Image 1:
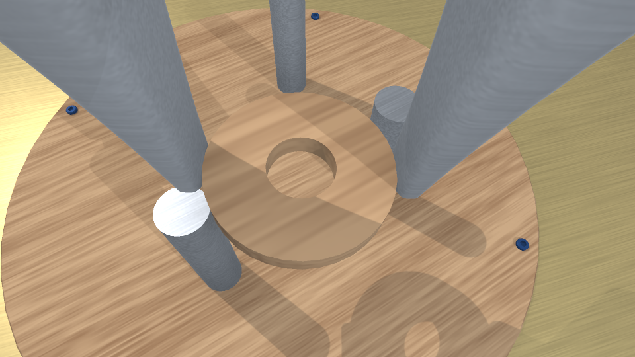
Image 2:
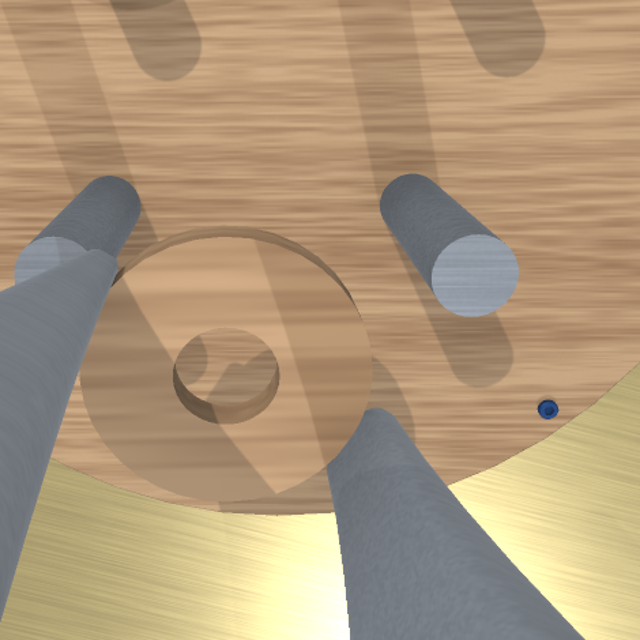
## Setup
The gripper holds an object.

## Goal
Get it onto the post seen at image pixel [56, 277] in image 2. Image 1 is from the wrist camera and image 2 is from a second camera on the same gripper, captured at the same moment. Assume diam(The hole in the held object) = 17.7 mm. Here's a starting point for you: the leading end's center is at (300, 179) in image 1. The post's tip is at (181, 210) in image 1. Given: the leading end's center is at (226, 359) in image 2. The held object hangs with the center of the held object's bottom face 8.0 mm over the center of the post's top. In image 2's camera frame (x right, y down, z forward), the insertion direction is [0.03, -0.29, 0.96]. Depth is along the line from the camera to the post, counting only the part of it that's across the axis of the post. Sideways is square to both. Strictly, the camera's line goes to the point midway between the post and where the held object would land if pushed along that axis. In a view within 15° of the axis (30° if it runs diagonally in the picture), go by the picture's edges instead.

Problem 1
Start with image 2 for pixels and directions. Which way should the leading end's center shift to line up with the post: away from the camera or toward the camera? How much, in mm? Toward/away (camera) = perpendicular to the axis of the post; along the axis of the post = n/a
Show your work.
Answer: Image 2: leading end at (226, 359), post at (56, 277)
Image 1: leading end at (300, 179), post at (181, 210)
Let g be the gap along the axis, d the offset away from image 2's camera, and s the offset to the right in image 2
s ≈ 32.8 mm
In image 2 it looks -5.6 mm out along the axis: 0.38 g + 0.88 d - 0.27 s = -5.6
In image 1 it looks -9.4 mm out along the axis: 0.51 g - 0.77 d - 0.4 s = -9.4
Solving: g = 7.8 mm, d = 0.3 mm
So: 0.3 mm toward
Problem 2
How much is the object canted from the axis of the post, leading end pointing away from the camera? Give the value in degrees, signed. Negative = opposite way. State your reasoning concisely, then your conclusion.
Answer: If it were straight, the object would be seen about 23° from end-on
It's seen about 25° from end-on
Its rear end leans 25 - 23 = 2° away from the camera, so its leading end points toward the camera
So: -2
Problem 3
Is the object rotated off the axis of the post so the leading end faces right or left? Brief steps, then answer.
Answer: Leading end at (226, 359)
10 mm back along its center line: (226, 386)
If it were straight, that would be at (224, 384)
The difference has a component of 2.6 px right
At about 6.17 px/mm, that's 2.6 / 6.17 = 0.4 mm
Its rear end leans asin(0.4 / 10) = 2° that way, so its leading end points left
So: left
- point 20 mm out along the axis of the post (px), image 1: (157, 172)
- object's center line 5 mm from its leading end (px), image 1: (301, 170)
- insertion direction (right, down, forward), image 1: [-0.03, 0.50, 0.87]
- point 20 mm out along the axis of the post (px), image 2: (26, 316)
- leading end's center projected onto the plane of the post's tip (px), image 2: (227, 342)
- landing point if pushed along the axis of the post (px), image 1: (301, 193)
